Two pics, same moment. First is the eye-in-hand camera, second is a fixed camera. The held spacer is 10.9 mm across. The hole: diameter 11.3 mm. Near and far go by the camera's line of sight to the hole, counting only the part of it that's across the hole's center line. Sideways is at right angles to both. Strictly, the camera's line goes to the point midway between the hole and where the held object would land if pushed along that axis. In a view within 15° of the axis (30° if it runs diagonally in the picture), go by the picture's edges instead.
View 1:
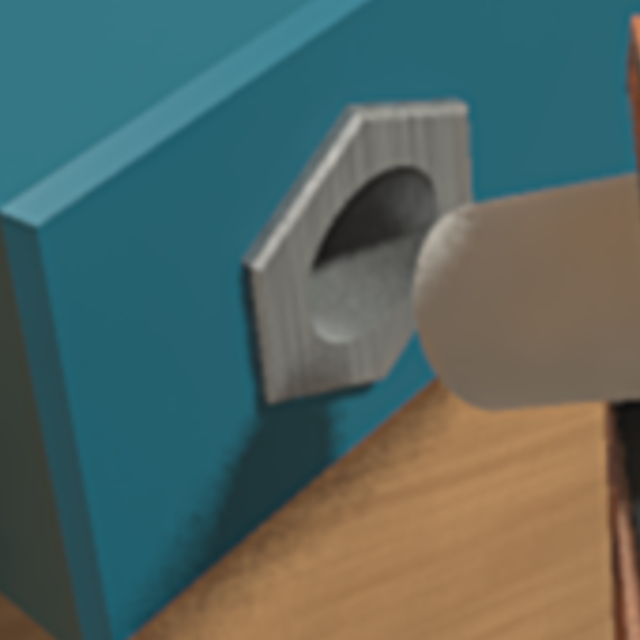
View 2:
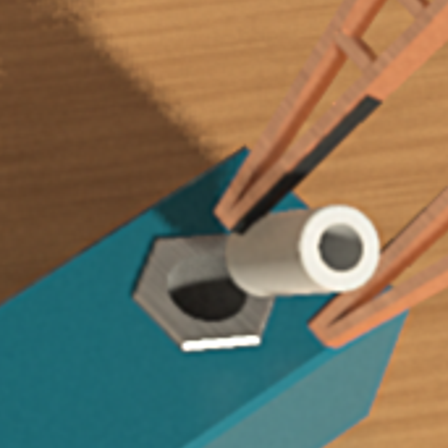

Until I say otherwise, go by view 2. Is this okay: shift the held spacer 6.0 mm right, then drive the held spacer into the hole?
No. That move goes the wrong way. Tilt the held spacer's back end 21.8 degrees left and 26.4 degrees away from the camera, pivoting on its tip. Move the held spacer 6.0 mm left. Then guide it straight in.
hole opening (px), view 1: [374, 254]
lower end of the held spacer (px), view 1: [488, 306]
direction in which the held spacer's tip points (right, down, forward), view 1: [-0.66, 0.26, 0.71]
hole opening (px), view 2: [207, 288]
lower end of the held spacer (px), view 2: [263, 255]
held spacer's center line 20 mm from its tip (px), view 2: [327, 249]
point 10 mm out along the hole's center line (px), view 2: [218, 247]
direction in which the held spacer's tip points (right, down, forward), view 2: [-0.24, 0.10, 0.97]
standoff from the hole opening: 11.6 mm
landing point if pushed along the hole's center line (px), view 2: [248, 302]
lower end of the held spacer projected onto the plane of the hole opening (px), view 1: [331, 214]

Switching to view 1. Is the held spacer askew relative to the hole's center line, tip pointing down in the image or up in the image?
down

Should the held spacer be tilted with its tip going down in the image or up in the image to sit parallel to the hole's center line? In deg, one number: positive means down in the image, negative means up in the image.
-25.8
